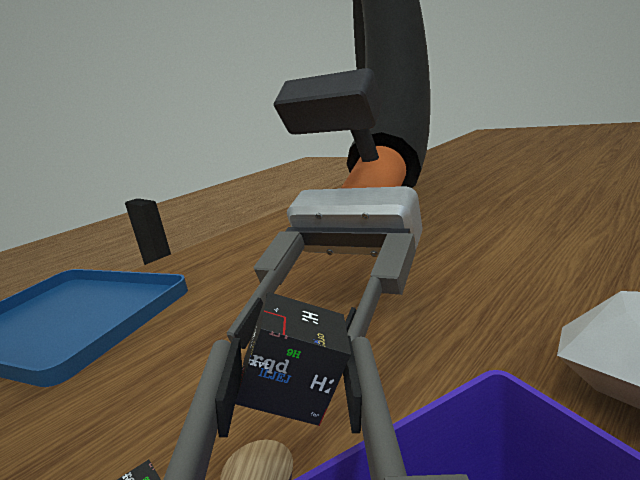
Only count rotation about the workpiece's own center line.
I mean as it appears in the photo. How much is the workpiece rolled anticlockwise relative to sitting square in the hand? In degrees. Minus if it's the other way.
-20
